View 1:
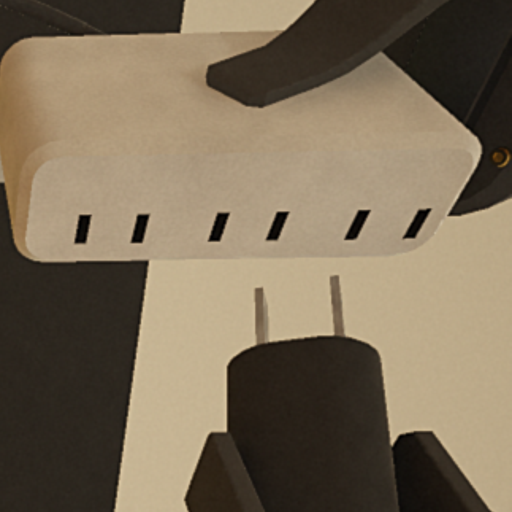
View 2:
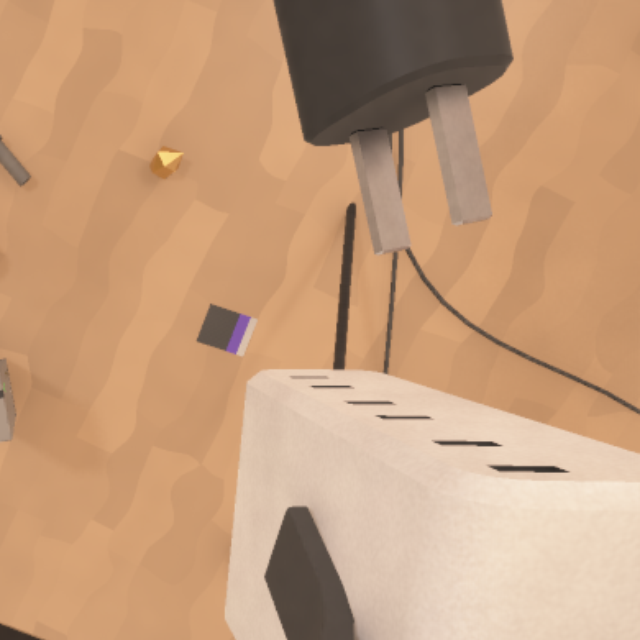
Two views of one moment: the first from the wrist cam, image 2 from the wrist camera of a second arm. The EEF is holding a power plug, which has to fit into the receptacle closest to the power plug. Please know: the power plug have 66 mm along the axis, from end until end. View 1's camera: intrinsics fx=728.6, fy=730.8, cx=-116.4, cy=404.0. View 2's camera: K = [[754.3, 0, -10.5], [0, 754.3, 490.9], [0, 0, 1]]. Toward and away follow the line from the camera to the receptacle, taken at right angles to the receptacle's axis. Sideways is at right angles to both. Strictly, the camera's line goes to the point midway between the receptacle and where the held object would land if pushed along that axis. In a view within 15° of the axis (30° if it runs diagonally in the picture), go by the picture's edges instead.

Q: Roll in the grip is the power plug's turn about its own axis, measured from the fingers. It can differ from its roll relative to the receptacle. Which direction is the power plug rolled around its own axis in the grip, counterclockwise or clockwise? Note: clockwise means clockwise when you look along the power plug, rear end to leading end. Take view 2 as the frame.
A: Counterclockwise

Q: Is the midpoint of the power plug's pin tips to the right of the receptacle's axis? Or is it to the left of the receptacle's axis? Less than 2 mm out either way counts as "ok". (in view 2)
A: Right

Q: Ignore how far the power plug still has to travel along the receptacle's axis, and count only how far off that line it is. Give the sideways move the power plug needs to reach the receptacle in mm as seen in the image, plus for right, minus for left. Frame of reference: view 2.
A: -2.4 mm

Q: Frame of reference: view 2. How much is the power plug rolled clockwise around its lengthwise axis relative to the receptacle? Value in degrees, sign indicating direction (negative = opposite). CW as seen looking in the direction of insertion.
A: -28

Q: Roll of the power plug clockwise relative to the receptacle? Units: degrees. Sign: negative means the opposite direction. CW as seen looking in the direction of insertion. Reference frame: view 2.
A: -28

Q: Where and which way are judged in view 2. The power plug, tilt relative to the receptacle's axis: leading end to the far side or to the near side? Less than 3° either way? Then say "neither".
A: Near side

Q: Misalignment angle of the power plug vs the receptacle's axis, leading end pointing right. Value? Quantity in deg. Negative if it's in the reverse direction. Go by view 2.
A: +19

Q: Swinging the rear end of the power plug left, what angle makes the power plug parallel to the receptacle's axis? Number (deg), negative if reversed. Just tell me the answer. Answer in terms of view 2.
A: -19
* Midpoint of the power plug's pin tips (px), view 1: [297, 290]
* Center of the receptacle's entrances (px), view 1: [247, 226]
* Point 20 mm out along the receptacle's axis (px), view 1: [278, 282]
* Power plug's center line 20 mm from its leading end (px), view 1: [302, 377]
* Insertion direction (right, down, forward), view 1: [0.03, -0.73, 0.69]
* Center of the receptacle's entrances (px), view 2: [386, 409]
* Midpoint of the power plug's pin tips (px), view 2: [431, 237]
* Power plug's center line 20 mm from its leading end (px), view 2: [402, 101]
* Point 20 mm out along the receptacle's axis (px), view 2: [406, 277]
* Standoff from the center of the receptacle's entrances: 25.7 mm
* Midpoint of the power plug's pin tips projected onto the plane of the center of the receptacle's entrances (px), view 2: [403, 410]
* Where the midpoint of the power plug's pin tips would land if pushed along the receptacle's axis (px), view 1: [255, 217]
